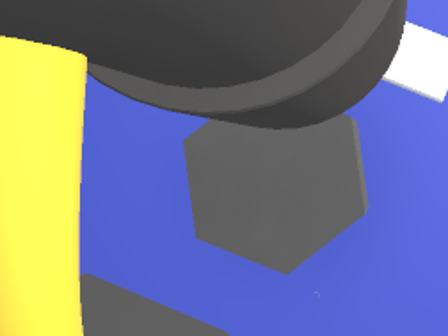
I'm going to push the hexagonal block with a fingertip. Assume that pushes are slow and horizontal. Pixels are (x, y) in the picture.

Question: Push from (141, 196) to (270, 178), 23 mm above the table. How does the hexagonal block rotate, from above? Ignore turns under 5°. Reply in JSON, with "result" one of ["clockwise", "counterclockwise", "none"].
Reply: {"result": "none"}
